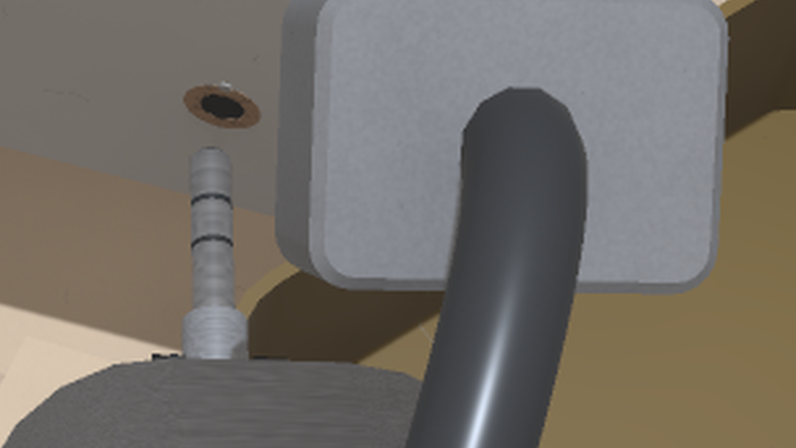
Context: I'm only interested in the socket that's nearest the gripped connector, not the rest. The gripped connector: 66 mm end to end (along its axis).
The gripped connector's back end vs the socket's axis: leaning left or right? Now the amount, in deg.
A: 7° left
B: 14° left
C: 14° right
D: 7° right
C
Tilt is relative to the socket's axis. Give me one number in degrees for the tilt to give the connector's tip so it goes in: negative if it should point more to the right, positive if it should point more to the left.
-14°
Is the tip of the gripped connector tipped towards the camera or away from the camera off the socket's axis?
Away
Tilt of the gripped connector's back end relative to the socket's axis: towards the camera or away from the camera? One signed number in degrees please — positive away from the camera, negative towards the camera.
-6
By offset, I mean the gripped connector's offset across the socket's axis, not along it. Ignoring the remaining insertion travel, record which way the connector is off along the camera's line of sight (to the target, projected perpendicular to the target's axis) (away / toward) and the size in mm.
Away, 5.6 mm
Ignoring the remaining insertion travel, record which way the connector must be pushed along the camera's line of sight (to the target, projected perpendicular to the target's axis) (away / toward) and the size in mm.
Toward, 5.6 mm
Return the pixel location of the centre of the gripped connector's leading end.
(210, 154)
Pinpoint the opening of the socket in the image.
(222, 107)
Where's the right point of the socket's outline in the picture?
(244, 113)
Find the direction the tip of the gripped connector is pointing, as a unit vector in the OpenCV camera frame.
[0.02, -0.86, 0.51]
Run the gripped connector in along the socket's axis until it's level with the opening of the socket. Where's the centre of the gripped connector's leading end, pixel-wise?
(218, 124)
